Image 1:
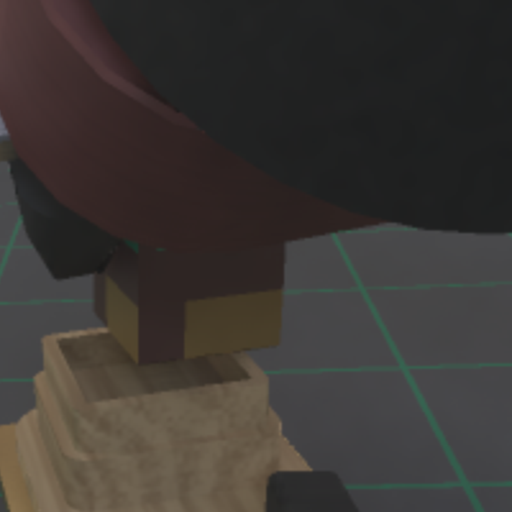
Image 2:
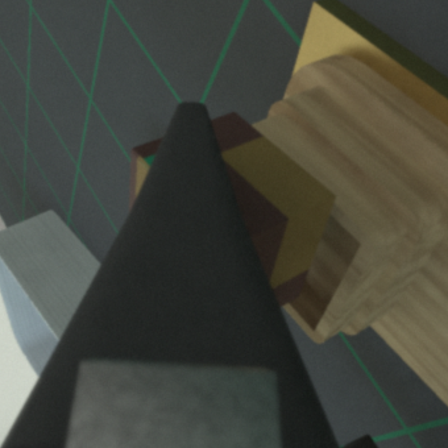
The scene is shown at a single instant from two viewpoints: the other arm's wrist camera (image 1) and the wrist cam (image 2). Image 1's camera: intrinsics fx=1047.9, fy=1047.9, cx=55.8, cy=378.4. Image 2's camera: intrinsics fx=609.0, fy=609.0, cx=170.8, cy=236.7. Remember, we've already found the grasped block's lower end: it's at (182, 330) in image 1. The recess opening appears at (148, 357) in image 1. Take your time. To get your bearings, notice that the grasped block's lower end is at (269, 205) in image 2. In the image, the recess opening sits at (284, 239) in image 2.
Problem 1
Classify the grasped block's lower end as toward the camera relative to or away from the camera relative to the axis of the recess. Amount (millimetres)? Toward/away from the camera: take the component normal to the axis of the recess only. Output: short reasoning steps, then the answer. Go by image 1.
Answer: Image 1: leading end at (182, 330), recess at (148, 357)
Image 2: leading end at (269, 205), recess at (284, 239)
Let g be the gap along the axis, d the offset away from image 1's camera, and s the offset to the right in image 1
s ≈ 5.8 mm
In image 1 it looks 4.5 mm out along the axis: 0.91 g + 0.41 d - 0.01 s = 4.5
In image 2 it looks -6.3 mm across the axis (down is positive): -0.98 d - 0.19 s = -6.3
Solving: g = 2.6 mm, d = 5.3 mm
Answer: away, 5.3 mm
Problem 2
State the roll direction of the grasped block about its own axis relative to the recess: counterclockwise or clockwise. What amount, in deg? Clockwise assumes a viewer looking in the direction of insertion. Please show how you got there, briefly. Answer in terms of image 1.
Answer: Across its leading end, its midline runs from (114, 339) to (248, 321)
Matched to the recess, that would run from (113, 337) to (250, 323)
So it's rolled about 4° counterclockwise
Answer: counterclockwise, 4°
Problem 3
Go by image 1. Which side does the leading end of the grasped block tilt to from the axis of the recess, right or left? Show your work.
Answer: Leading end at (182, 330)
10 mm back along its center line: (183, 273)
If it were straight, that would be at (181, 273)
The difference has a component of 2.3 px right
At about 6.15 px/mm, that's 2.3 / 6.15 = 0.4 mm
Its rear end leans asin(0.4 / 10) = 2° that way, so its leading end points left
Answer: left
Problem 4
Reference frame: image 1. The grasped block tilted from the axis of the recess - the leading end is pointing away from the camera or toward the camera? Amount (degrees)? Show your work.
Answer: If it were straight, the grasped block would be seen about 67° from end-on
It's seen about 68° from end-on
Its rear end leans 68 - 67 = 1° away from the camera, so its leading end points toward the camera
Answer: toward, 1°
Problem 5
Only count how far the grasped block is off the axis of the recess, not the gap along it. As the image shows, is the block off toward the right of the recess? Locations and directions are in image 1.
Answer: Yes
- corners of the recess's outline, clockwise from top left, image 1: (55, 339), (201, 319), (252, 378), (86, 403)
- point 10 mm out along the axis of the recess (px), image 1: (146, 301)
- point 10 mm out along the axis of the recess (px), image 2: (240, 262)
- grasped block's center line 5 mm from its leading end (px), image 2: (246, 215)
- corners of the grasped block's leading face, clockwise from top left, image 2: (236, 110), (338, 194), (300, 296), (217, 213)
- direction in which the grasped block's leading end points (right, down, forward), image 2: [0.82, -0.37, 0.44]
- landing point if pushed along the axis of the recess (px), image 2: (280, 199)
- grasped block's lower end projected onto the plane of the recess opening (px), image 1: (183, 344)
